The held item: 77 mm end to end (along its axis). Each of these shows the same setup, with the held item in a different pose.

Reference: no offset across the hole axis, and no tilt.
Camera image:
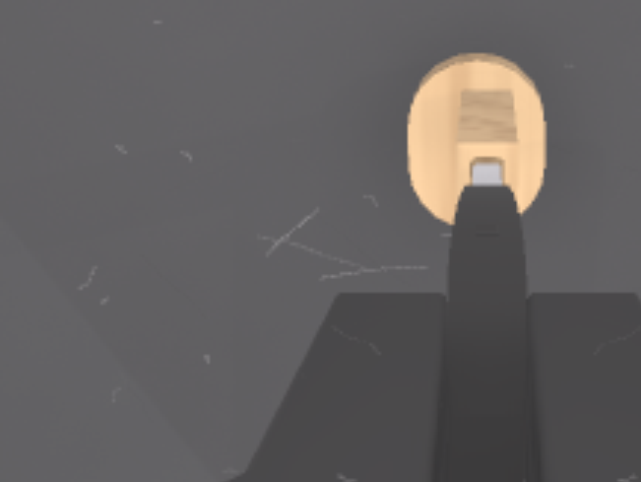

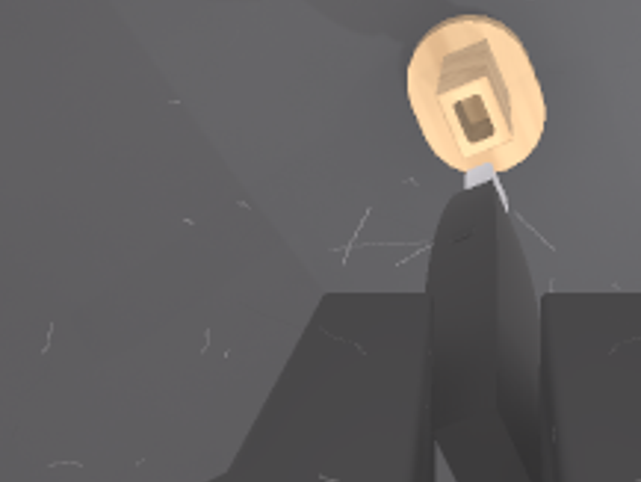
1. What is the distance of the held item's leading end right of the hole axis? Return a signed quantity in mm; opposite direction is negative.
1.9
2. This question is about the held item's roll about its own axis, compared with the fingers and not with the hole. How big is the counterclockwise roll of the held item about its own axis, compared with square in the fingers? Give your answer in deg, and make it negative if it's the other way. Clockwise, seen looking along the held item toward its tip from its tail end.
23
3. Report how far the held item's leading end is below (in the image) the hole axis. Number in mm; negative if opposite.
4.4
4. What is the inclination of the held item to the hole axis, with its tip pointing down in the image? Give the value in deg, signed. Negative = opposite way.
0
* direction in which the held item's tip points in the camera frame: [0.00, -0.28, 0.96]

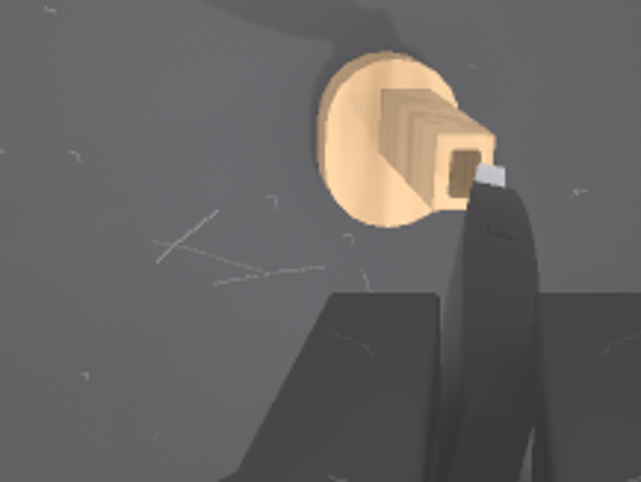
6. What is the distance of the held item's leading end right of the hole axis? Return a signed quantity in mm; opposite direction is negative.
1.4
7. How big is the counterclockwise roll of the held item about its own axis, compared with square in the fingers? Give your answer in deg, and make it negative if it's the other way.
-13
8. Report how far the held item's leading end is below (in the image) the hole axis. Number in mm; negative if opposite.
0.3
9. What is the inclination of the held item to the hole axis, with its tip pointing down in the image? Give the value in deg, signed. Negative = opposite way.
-1
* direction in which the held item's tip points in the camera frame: [0.00, -0.28, 0.96]

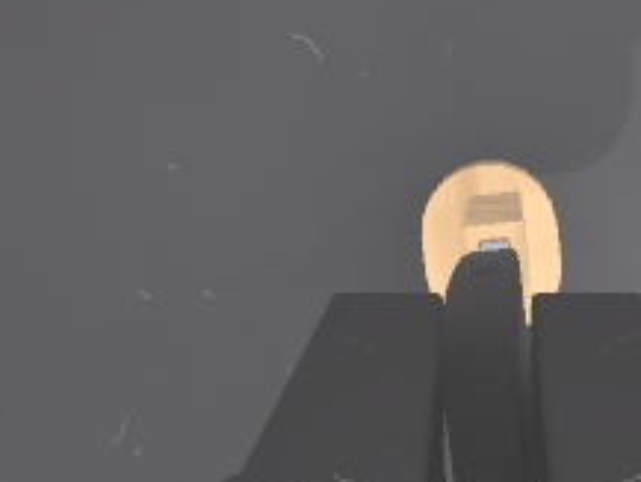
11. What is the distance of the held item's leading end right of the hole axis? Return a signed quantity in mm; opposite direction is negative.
0.0
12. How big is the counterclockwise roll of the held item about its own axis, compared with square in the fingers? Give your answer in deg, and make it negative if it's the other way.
7
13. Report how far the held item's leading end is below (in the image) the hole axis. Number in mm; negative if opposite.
0.0
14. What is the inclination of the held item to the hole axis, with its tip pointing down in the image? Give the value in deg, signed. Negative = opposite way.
0
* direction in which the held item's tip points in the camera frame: [0.02, -0.12, 0.99]

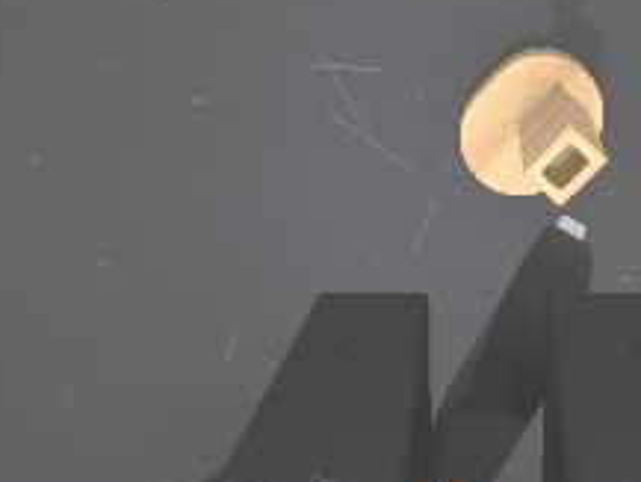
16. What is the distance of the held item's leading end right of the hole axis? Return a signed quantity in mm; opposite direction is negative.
-2.6
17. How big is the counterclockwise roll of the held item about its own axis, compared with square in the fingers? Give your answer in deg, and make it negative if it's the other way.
-29
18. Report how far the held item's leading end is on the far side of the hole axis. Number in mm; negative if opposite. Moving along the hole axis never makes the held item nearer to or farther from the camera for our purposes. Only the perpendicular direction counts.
1.7
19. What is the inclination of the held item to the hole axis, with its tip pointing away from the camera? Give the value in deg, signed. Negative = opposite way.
8
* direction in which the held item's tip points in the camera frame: [0.16, -0.17, 0.97]

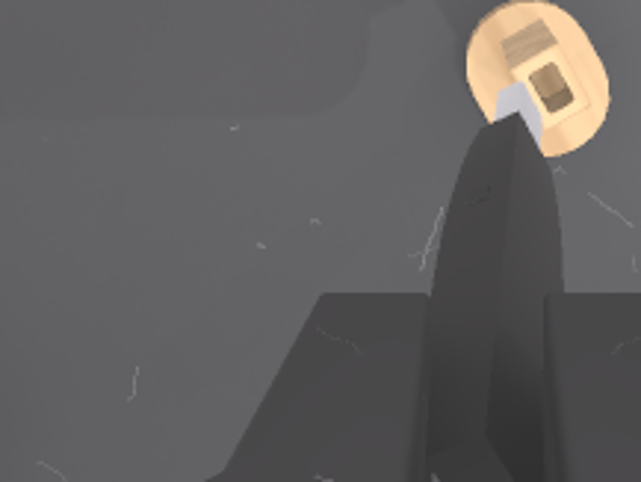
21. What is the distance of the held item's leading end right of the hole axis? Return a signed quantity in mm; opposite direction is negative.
-6.2
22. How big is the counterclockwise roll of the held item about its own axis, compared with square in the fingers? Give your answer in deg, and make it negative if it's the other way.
28
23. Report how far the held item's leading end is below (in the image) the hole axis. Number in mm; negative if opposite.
-1.4
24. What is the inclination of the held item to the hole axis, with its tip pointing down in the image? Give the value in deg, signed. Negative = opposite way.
-13
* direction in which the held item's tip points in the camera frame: [0.07, -0.45, 0.89]

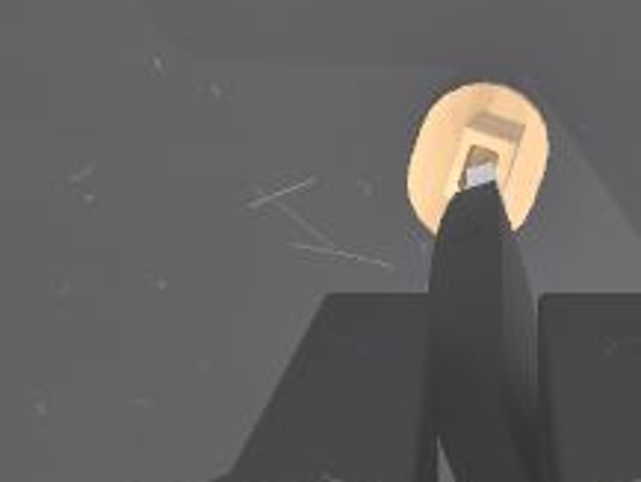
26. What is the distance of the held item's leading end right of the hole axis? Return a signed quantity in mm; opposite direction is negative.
2.1
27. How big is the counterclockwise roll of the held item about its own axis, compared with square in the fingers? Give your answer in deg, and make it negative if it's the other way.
19
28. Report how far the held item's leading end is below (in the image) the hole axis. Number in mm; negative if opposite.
0.7
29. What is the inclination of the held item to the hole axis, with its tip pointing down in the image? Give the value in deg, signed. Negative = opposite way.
-9
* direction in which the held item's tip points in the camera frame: [0.00, -0.28, 0.96]

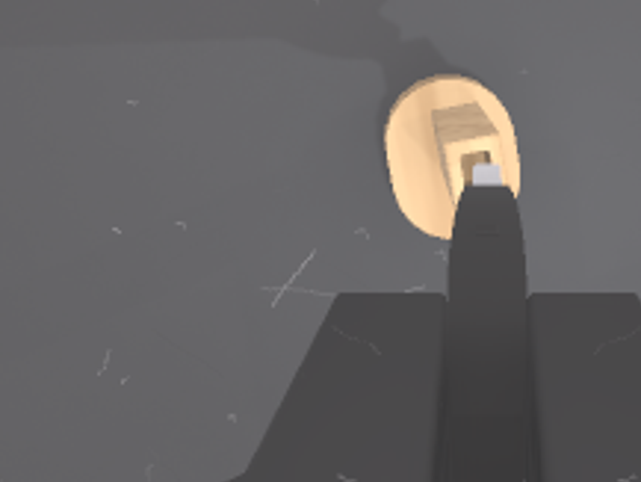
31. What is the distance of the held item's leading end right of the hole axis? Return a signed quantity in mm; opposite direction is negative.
-0.1
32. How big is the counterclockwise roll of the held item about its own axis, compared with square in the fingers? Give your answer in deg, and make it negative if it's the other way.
0
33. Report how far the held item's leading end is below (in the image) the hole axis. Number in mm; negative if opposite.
-1.2
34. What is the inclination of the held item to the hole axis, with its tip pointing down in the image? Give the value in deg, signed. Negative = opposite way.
-5
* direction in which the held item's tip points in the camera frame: [0.00, -0.28, 0.96]
